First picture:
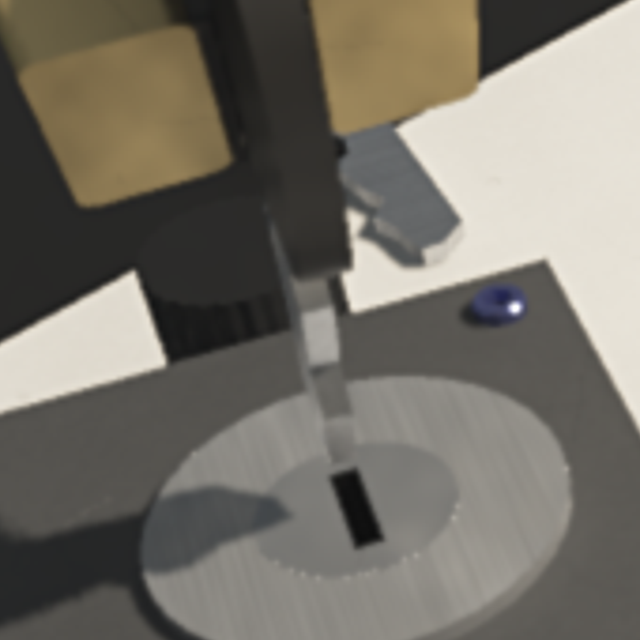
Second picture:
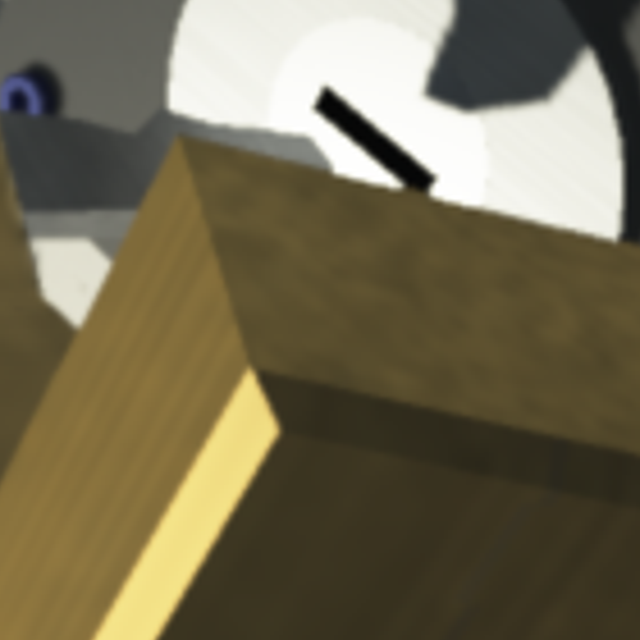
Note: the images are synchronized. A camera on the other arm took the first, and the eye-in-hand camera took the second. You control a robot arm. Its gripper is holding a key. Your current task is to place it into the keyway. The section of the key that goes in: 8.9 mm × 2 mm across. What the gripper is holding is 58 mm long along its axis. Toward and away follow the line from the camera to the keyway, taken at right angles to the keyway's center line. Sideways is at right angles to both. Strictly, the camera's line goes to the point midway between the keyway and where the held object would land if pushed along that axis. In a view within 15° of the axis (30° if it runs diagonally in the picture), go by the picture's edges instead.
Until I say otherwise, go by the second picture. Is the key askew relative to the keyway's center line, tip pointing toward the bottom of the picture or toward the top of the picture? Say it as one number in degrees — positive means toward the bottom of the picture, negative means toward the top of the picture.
14

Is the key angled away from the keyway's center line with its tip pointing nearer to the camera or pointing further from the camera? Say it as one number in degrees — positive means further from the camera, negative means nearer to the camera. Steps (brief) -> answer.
Tip at (317, 162)
10 mm back along its center line: (170, 165)
If it were straight, that would be at (207, 200)
The difference has a component of 28.2 px further from the camera
At about 13.72 px/mm, that's 28.2 / 13.72 = 2.1 mm
Its tail end leans asin(2.1 / 10) = 12° that way, so its tip points nearer to the camera
Answer: -12

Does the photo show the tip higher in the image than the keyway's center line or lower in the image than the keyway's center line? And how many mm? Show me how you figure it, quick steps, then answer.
Tip at (317, 162), keyway at (373, 141)
Gap along the axis ≈ 5.7 mm
Pushed straight in, it lands at (374, 142)
Its miss has a component of 1.1 px toward the bottom of the picture
Scale that way ≈ 17.22 px/mm
Offset = 1.1 / 17.22 = 0.1 mm
Answer: 0.1 mm lower
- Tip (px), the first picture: (338, 446)
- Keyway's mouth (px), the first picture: (356, 507)
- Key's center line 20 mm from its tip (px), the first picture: (302, 271)
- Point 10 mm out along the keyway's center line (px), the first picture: (324, 399)
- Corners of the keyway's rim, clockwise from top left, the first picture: (328, 476), (357, 467), (385, 540), (355, 550)
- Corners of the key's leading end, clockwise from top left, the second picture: (312, 134), (335, 165), (322, 191), (299, 160)
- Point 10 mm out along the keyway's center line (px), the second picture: (270, 177)
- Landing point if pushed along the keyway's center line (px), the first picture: (356, 507)
